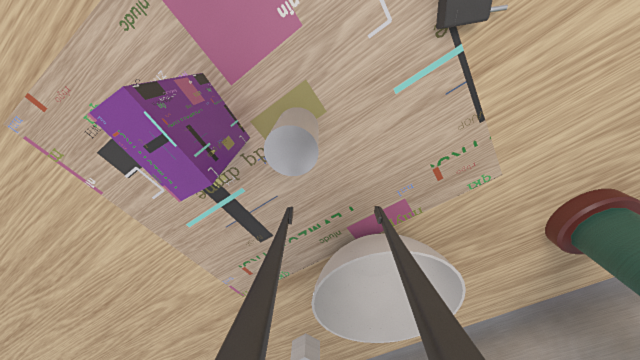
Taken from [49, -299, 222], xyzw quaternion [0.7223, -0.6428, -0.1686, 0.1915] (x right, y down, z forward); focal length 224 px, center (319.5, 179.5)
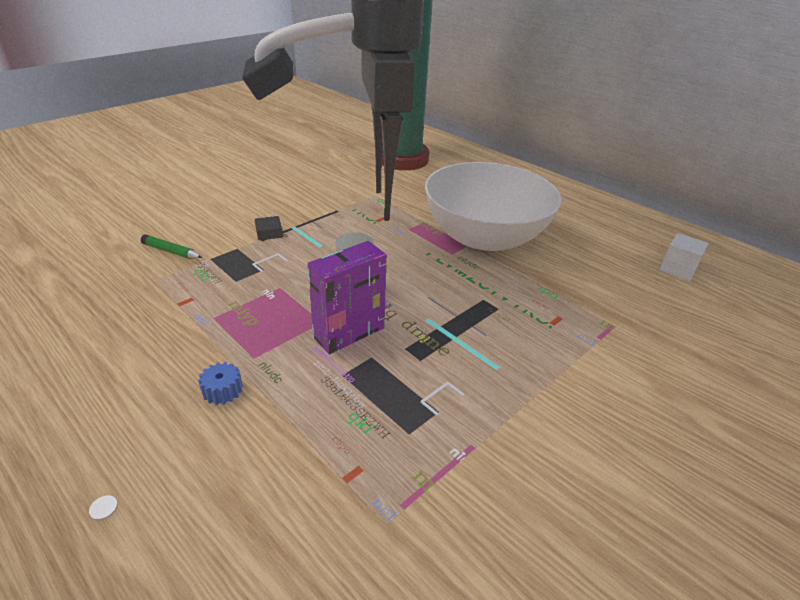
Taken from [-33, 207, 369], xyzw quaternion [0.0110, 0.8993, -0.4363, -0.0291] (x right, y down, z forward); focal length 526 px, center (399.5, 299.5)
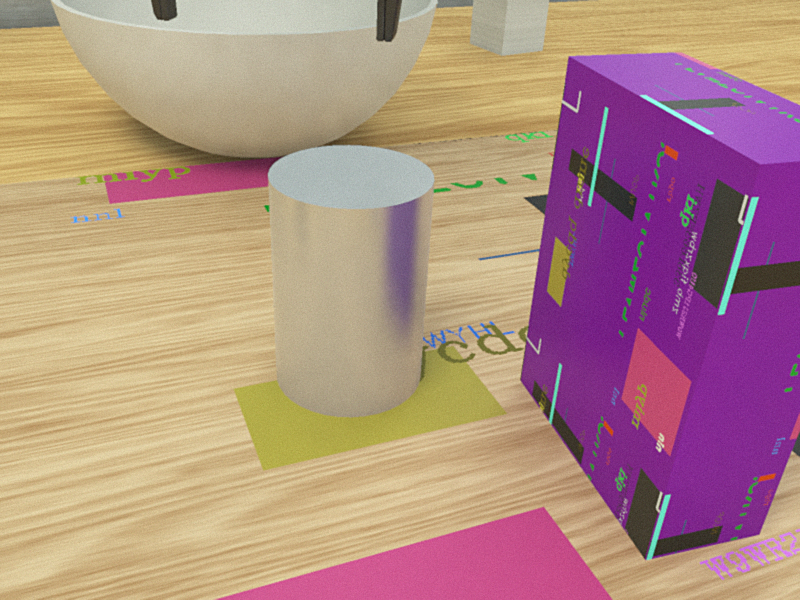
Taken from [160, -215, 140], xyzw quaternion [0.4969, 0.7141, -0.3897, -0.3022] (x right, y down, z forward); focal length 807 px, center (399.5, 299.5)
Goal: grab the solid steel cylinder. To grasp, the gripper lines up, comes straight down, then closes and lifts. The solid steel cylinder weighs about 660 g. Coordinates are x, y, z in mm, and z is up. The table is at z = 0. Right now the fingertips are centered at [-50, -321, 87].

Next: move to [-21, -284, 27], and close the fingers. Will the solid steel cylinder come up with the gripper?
Yes

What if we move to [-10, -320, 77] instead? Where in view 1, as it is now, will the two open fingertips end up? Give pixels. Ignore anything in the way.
[296, 155] and [382, 154]

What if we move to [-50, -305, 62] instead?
[276, 189] and [348, 188]

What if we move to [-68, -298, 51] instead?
[270, 198] and [335, 198]

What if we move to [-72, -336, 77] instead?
[310, 224] and [382, 224]

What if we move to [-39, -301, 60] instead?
[272, 176] and [345, 175]

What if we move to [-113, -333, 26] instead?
[305, 221] and [359, 221]

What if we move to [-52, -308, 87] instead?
[275, 210] and [356, 209]
